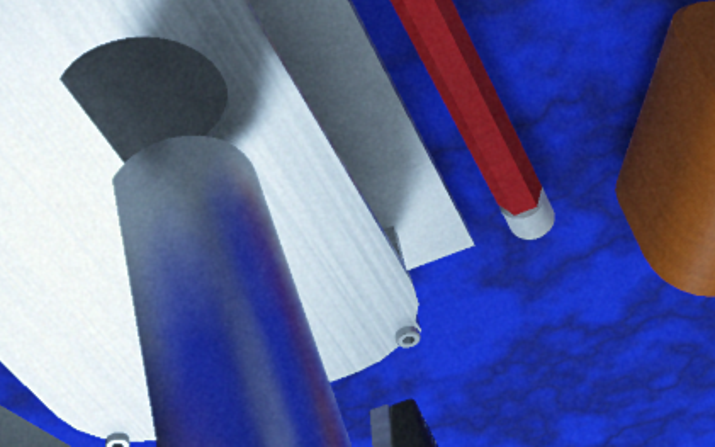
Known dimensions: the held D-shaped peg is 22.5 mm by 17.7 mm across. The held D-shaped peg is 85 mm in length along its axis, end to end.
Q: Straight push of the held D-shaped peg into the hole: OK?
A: Not yet. Swing the held D-shaped peg's tail end 8° to the left and 6° further from the camera, pivoting on its tip. Shift the held D-shaped peg 5.4 mm to the left and 10.2 mm nearer to the camera. Then guide it straight in.

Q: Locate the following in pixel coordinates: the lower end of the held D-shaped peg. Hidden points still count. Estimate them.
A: (180, 193)

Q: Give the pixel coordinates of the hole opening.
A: (141, 104)

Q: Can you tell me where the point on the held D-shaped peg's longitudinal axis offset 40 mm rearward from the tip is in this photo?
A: (238, 425)

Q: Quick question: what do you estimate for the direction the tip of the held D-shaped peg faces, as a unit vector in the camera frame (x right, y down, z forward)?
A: [-0.25, -0.46, 0.85]

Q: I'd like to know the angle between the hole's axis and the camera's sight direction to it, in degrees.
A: 42°

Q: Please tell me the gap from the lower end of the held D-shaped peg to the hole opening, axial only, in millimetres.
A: 7.9 mm

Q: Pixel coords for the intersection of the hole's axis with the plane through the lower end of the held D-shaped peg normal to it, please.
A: (141, 143)
